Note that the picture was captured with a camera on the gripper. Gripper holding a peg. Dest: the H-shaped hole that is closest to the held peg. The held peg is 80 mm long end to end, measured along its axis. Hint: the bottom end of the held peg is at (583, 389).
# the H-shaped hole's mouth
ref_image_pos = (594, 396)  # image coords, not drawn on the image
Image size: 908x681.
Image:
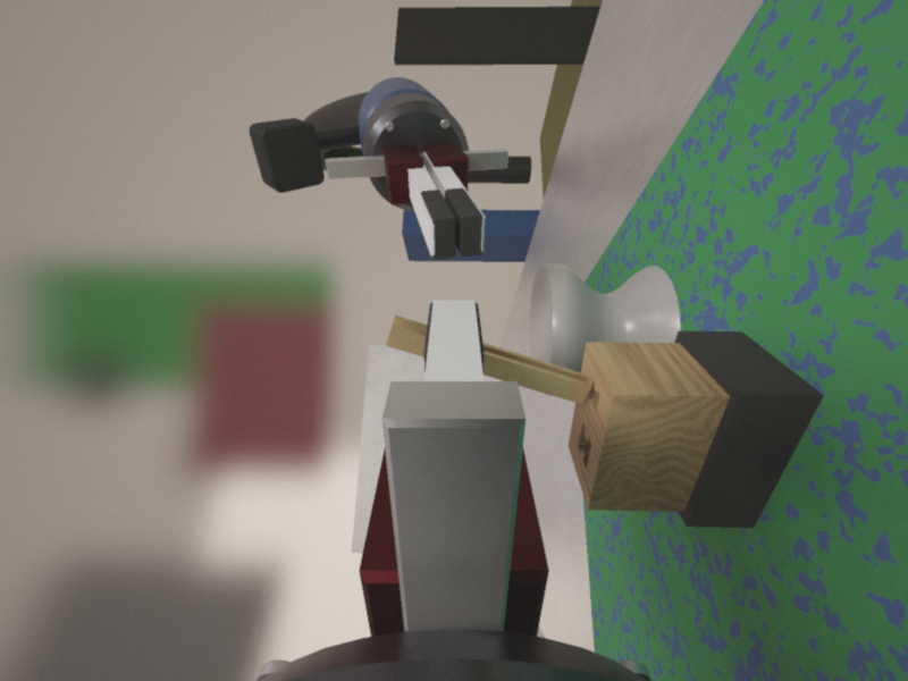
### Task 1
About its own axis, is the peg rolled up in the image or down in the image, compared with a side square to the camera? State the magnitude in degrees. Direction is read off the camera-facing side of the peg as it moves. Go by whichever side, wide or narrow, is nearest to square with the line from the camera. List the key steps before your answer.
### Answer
Across its tip, its midline runs from (578, 397) to (589, 380)
Square to the camera, that would run from (580, 399) to (586, 378)
So it's rolled about 29° down in the image
Answer: down, 29°
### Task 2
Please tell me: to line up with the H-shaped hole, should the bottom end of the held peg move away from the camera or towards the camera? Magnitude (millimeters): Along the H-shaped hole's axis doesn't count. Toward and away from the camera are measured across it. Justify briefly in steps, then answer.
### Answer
Tip at (583, 389), H-shaped hole at (594, 396)
Gap along the axis ≈ 3.2 mm
Pushed straight in, it lands at (591, 389)
Its miss has a component of 2.3 px away from the camera
Scale that way ≈ 0.79 px/mm
Offset = 2.3 / 0.79 = 2.9 mm
Answer: towards, 2.9 mm
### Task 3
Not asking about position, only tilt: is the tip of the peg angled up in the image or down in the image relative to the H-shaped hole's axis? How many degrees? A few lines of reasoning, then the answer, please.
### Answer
Tip at (583, 389)
50 mm back along its center line: (466, 353)
If it were straight, that would be at (459, 387)
The difference has a component of 32.7 px up in the image
At about 2.55 px/mm, that's 32.7 / 2.55 = 12.8 mm
Its rear end leans asin(12.8 / 50) = 15° that way, so its tip points down in the image
Answer: down, 15°
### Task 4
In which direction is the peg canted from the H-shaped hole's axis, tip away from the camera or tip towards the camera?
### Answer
away
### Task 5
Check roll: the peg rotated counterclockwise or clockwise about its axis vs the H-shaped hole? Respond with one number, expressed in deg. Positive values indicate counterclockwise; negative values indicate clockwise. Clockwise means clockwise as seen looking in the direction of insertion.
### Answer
0
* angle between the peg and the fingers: 90°
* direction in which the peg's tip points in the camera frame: [0.94, 0.29, 0.16]
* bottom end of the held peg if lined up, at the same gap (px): (586, 396)
